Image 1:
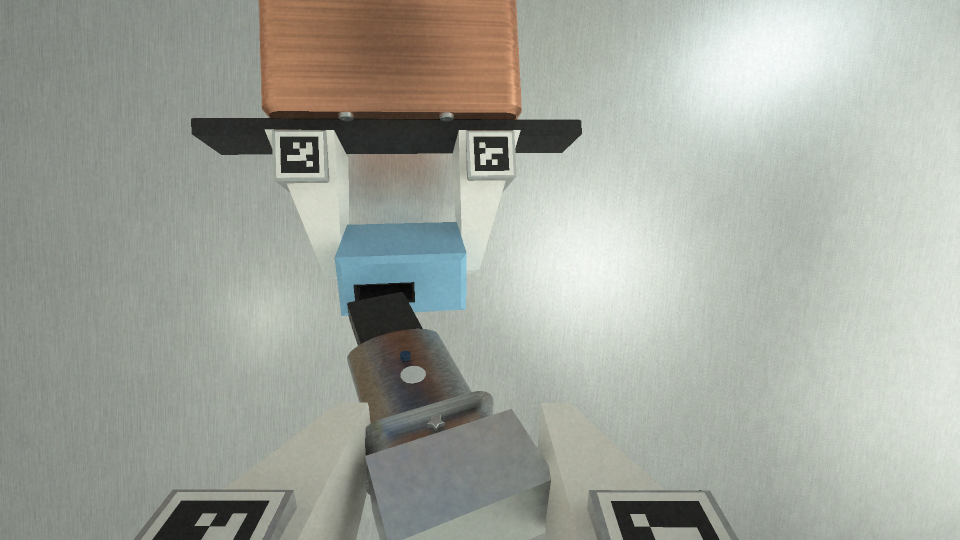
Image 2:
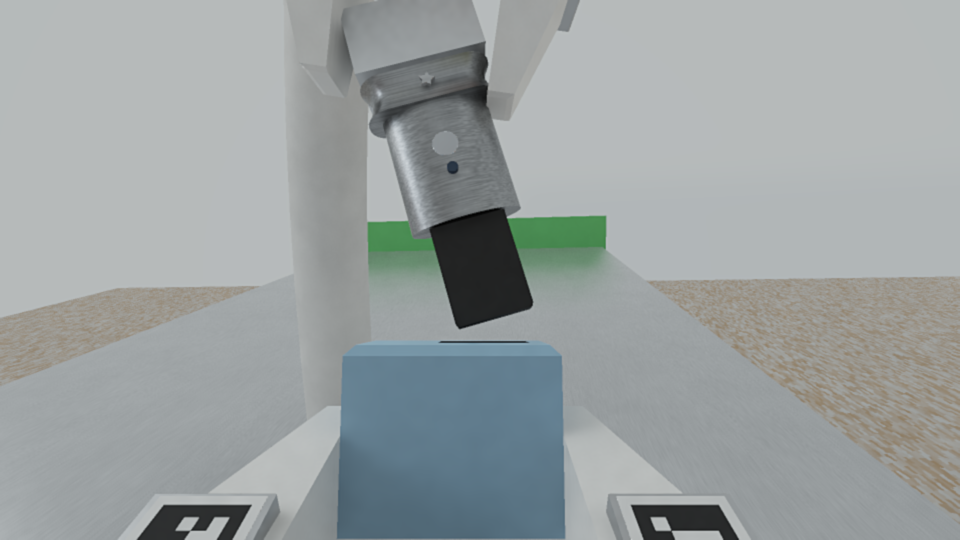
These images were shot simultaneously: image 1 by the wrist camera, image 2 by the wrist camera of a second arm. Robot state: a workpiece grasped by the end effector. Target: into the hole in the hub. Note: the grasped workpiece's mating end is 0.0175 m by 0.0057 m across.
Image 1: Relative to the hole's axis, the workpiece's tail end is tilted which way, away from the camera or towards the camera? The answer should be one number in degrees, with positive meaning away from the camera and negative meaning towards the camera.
3
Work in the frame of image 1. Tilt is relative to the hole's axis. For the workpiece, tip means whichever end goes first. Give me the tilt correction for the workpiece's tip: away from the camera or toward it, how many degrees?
Away from the camera, 3°
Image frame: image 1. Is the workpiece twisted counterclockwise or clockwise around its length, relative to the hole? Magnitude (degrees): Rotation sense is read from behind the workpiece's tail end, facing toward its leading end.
1 degree counterclockwise
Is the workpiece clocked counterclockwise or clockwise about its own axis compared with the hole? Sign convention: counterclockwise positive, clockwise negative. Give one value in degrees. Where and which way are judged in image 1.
1
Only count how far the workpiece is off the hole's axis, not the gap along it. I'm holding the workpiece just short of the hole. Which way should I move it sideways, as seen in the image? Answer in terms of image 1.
Right.
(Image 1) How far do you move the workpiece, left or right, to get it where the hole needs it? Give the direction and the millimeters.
2.4 mm right
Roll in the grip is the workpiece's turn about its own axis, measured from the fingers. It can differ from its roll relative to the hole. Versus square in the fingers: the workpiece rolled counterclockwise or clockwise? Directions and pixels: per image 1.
Clockwise
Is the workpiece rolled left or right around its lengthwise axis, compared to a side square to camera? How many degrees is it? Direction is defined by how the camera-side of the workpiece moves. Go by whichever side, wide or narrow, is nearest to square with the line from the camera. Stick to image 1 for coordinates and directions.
15 degrees right
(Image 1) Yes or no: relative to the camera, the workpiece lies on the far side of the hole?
Yes
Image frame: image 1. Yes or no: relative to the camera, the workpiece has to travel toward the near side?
Yes
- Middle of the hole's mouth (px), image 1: (384, 293)
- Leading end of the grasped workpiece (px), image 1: (375, 304)
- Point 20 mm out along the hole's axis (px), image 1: (381, 325)
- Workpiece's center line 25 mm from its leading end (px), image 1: (397, 352)
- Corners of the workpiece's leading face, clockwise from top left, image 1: (348, 302), (401, 291), (402, 306), (349, 316)
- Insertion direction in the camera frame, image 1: [-0.14, -0.40, 0.90]
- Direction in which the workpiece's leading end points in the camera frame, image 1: [-0.41, -0.47, 0.78]
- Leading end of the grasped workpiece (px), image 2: (495, 318)
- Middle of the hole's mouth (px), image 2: (483, 342)
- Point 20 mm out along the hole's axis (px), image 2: (483, 250)
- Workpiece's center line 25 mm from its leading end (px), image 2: (464, 214)
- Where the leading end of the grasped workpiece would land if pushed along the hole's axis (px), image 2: (495, 341)
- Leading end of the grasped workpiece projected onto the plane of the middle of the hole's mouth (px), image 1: (376, 296)
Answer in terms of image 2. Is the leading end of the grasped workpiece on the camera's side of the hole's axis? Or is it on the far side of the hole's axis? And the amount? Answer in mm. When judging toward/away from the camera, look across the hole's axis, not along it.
1.0 mm to the far side
